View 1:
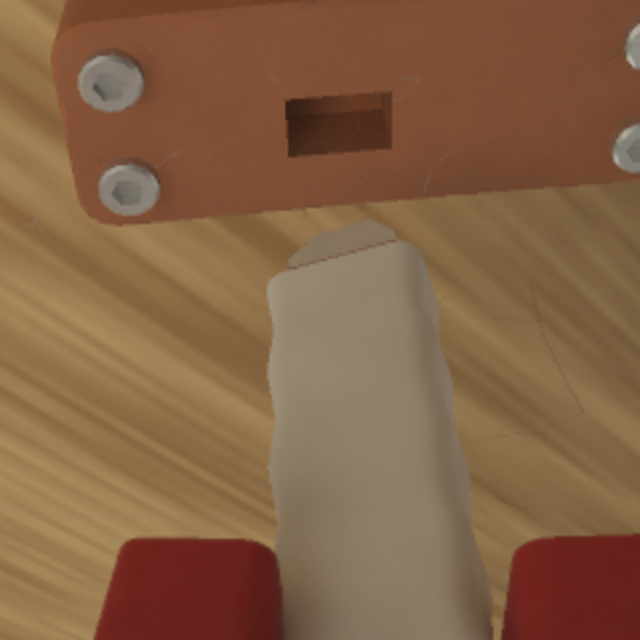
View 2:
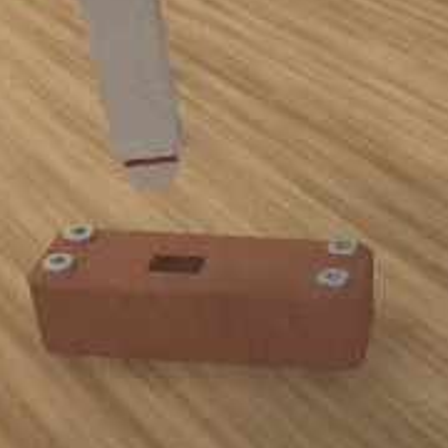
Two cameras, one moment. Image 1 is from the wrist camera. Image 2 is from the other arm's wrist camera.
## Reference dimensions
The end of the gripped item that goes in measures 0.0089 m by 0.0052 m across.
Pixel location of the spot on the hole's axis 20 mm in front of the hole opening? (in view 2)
(162, 162)
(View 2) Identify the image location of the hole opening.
(176, 263)
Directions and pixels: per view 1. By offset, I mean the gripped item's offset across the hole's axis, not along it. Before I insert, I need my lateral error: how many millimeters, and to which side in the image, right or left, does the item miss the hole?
1 mm, left
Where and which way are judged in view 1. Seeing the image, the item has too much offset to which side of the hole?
The left
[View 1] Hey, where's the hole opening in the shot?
(339, 124)
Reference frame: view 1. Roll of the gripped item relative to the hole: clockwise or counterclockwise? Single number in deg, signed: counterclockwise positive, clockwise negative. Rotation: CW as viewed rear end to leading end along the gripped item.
15
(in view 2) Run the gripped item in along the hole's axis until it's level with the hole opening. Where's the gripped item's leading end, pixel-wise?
(169, 267)
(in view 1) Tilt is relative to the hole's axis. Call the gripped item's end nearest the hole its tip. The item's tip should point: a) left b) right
a
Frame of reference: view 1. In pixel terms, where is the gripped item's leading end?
(347, 240)
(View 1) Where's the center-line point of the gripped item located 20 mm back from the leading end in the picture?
(365, 412)
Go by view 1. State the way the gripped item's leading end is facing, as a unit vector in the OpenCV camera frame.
[-0.09, -0.63, 0.77]
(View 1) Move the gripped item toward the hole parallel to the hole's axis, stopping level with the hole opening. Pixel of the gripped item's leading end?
(329, 139)
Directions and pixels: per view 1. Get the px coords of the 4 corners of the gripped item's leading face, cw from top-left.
(314, 235), (371, 219), (380, 245), (324, 261)
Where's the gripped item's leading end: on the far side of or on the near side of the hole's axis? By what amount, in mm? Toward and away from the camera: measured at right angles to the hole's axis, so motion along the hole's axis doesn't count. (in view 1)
1 mm to the far side
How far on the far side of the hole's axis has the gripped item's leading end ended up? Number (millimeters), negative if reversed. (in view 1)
1
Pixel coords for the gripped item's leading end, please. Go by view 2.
(157, 185)
